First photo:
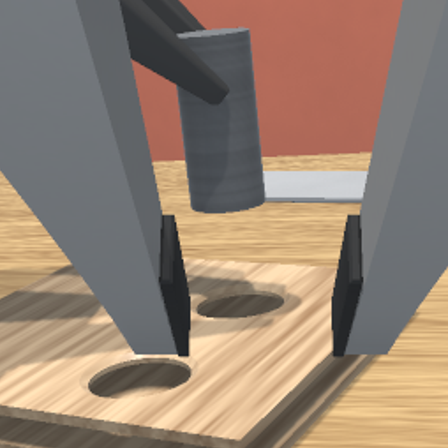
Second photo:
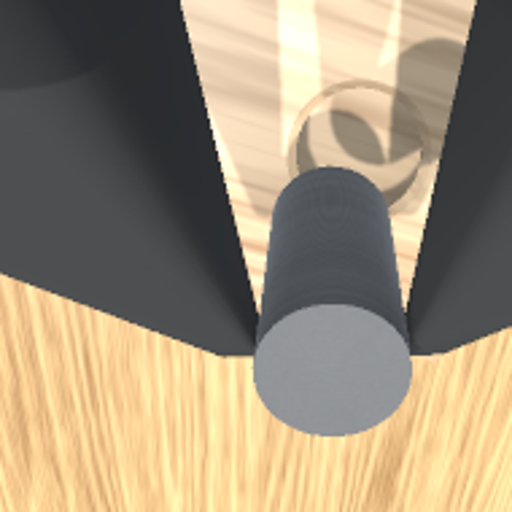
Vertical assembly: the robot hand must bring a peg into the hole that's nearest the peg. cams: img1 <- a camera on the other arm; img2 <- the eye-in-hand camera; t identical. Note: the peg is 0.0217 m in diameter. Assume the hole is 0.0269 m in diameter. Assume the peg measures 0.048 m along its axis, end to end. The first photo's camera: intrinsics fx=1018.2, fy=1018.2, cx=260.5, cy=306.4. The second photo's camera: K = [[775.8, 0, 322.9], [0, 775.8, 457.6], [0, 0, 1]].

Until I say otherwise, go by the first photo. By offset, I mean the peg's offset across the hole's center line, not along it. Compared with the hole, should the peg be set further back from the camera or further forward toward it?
Further back
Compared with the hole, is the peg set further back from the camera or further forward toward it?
Further forward
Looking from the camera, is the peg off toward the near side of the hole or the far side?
Near side
